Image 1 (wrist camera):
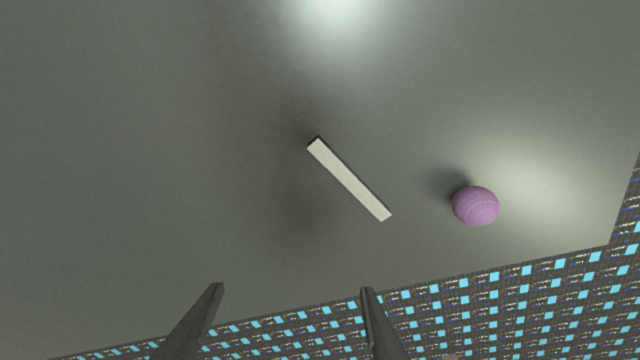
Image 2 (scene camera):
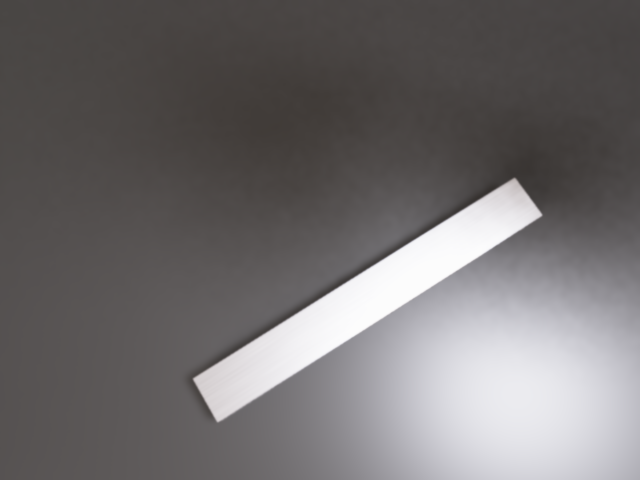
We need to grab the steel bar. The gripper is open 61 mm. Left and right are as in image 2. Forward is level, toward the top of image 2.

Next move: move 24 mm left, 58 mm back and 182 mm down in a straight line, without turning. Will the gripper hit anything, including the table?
No.
